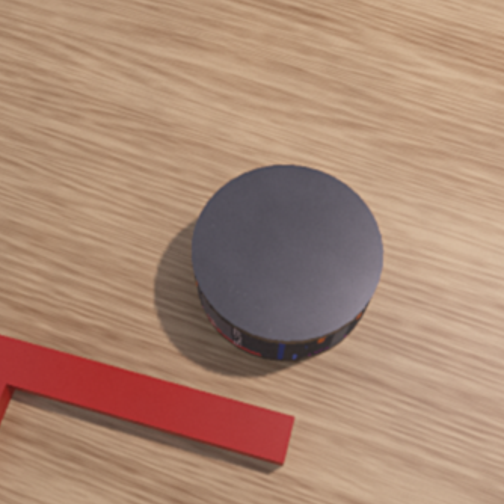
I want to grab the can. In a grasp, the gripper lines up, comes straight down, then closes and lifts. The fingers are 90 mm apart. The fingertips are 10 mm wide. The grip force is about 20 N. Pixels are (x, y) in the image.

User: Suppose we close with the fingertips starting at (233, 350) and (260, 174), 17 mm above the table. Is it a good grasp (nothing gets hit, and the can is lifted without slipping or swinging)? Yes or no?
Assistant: Yes
